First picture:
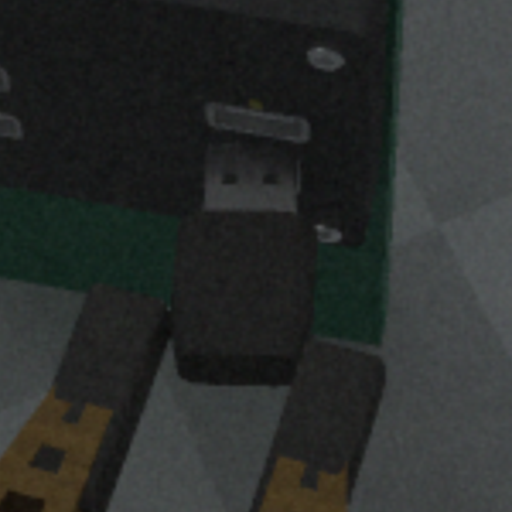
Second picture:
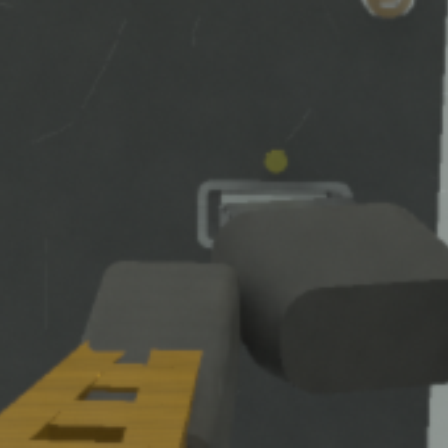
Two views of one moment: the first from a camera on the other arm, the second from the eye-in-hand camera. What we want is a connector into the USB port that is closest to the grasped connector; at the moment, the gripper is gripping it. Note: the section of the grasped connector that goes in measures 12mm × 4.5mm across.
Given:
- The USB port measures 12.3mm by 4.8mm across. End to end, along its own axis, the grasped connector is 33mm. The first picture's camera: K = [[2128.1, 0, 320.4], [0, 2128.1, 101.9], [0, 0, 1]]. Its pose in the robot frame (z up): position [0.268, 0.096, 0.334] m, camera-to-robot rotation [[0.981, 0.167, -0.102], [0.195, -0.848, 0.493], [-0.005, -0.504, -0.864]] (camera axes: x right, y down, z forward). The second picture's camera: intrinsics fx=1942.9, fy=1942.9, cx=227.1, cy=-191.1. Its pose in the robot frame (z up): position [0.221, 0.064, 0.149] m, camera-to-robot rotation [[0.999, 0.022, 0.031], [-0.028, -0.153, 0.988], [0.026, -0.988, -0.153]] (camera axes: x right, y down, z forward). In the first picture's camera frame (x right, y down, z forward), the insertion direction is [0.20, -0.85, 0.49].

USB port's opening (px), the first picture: [257, 122]
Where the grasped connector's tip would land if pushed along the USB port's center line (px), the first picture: [262, 118]
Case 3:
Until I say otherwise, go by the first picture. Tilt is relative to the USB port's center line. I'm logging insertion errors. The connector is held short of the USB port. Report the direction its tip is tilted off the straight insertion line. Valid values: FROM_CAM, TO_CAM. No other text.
FROM_CAM
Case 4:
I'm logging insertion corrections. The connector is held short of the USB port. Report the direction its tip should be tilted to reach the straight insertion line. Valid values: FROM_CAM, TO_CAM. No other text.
TO_CAM
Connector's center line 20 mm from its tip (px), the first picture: [244, 281]
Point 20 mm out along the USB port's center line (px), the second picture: [286, 303]
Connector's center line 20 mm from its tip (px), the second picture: [340, 286]
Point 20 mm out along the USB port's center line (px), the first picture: [224, 253]
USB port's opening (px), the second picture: [274, 215]
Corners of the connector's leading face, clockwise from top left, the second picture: [218, 203], [351, 195], [352, 245], [219, 254]
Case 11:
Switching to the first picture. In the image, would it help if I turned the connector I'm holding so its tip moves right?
Yes
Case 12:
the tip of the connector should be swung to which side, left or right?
right
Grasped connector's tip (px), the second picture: [285, 224]
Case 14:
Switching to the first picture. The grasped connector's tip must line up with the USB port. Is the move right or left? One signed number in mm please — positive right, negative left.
-0.5
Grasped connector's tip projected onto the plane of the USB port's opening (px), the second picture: [282, 203]
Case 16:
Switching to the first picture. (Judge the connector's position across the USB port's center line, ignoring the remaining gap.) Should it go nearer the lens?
No
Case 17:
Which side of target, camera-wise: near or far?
Near.
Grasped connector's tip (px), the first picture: [253, 153]
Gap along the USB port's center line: 5.3 mm
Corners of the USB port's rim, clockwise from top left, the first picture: [211, 105], [302, 121], [302, 138], [213, 123]
